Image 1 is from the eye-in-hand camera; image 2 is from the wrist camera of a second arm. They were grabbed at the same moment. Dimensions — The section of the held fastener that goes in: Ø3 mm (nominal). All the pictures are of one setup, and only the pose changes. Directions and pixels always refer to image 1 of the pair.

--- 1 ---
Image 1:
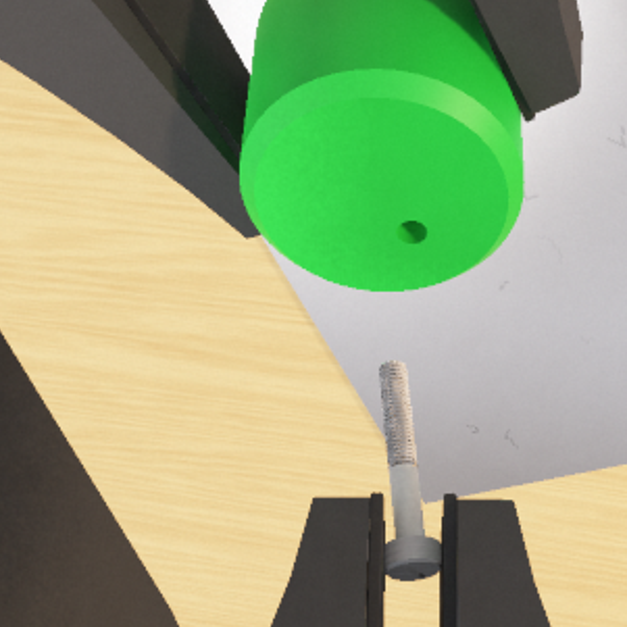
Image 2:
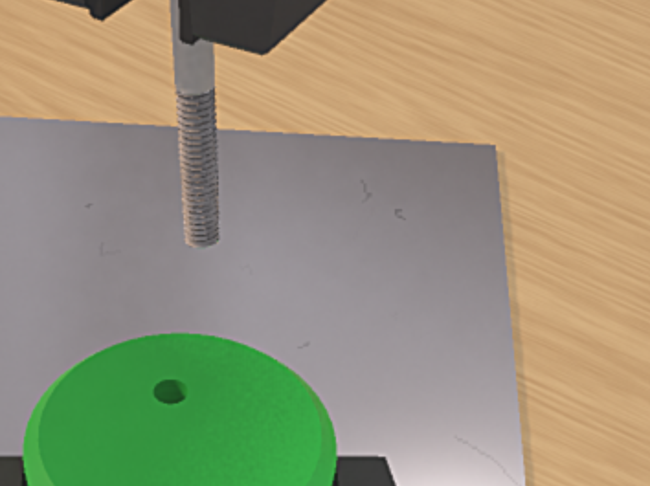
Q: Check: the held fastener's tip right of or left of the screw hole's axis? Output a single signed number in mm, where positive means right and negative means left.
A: -1.7
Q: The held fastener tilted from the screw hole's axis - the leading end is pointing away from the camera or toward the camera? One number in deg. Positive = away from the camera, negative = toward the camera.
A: -3.4
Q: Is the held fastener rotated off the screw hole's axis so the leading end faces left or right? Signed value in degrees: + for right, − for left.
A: -6.4
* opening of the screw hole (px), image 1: (411, 232)

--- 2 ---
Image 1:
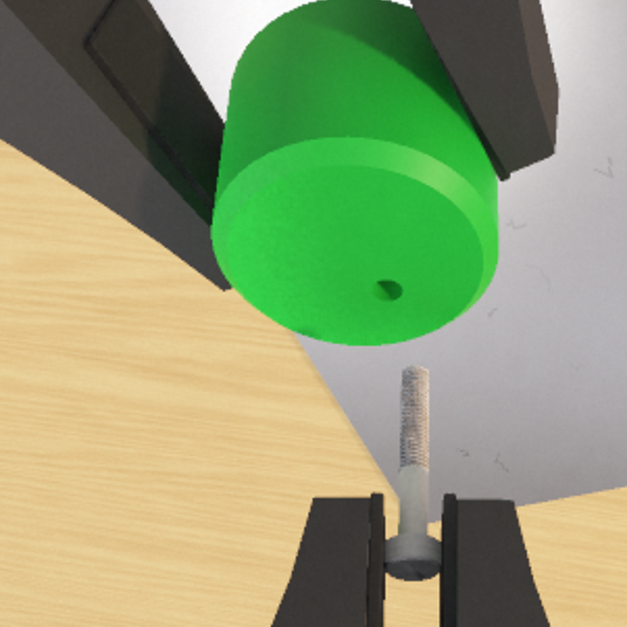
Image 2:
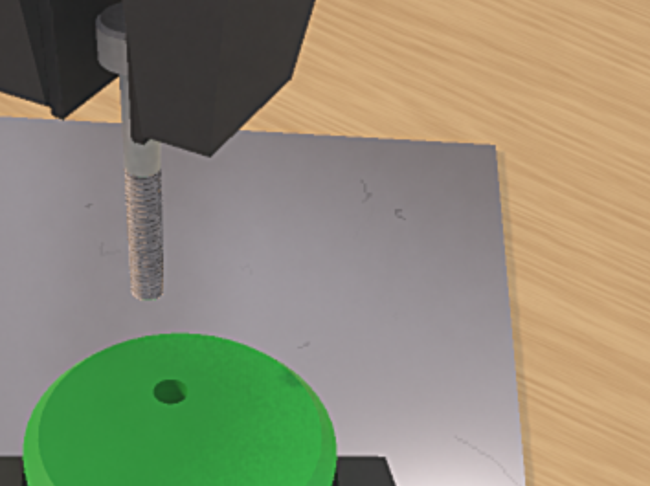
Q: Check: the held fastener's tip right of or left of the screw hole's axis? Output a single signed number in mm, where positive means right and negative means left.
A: +3.2
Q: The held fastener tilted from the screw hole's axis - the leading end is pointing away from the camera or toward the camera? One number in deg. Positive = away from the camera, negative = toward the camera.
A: 0.0
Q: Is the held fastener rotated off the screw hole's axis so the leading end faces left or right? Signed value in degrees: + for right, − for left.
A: 0.0
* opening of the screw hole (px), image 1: (387, 290)

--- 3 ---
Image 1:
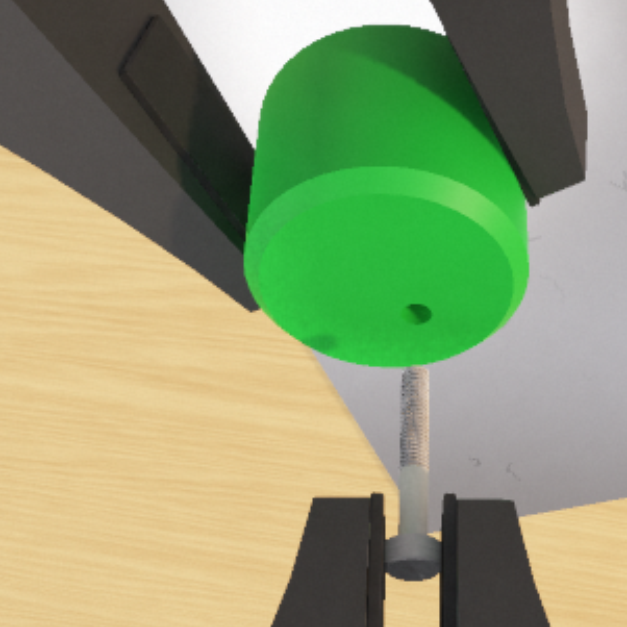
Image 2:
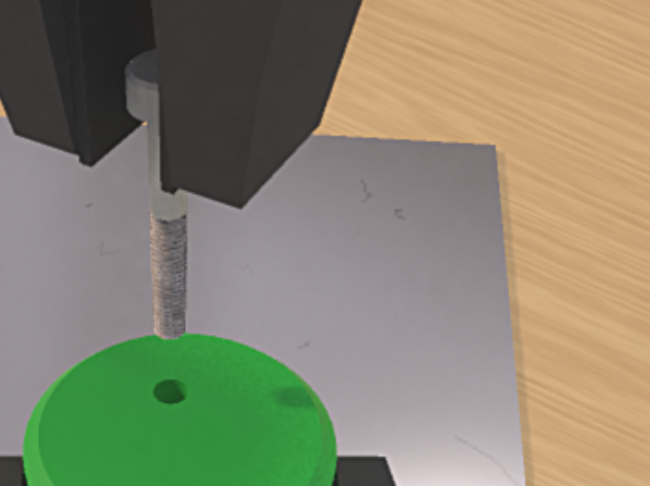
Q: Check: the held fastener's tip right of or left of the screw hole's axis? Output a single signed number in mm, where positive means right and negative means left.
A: 0.0
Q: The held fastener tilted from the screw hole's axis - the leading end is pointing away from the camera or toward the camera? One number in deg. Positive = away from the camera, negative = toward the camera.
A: 0.0
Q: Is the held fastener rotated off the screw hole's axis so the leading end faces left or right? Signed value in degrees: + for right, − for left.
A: 0.0
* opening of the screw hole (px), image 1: (416, 314)

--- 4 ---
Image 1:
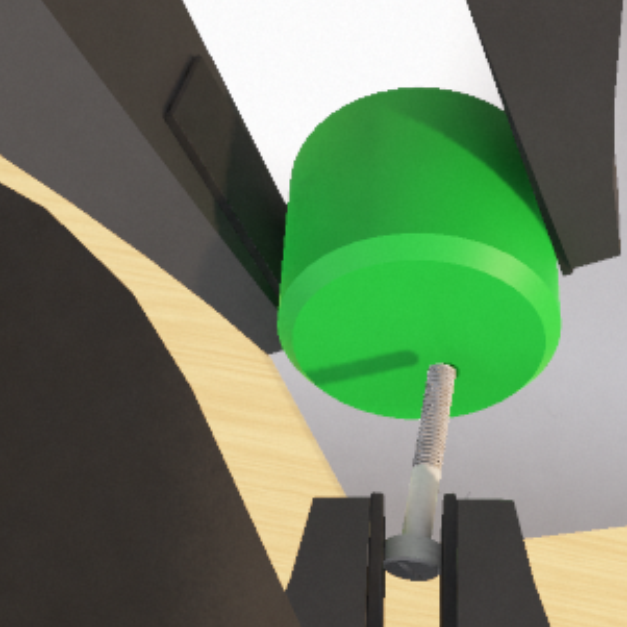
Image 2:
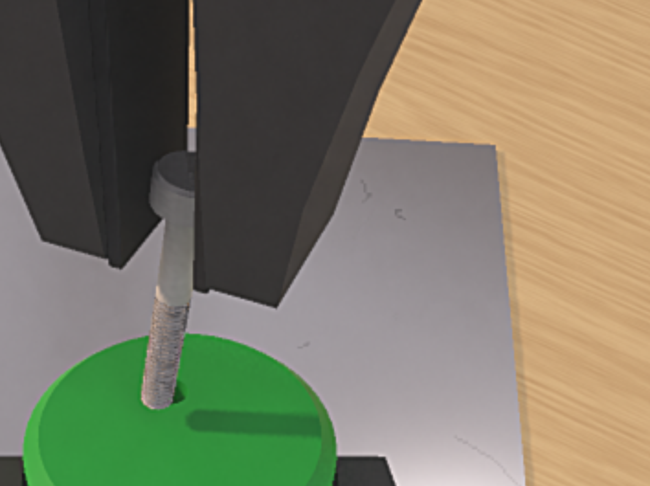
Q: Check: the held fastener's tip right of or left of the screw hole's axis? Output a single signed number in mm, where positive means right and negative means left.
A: -0.2
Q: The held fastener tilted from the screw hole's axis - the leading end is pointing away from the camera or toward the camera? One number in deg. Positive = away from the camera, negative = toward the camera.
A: -2.4
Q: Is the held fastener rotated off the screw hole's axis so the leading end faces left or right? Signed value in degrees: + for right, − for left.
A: +7.5
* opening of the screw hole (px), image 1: (444, 372)
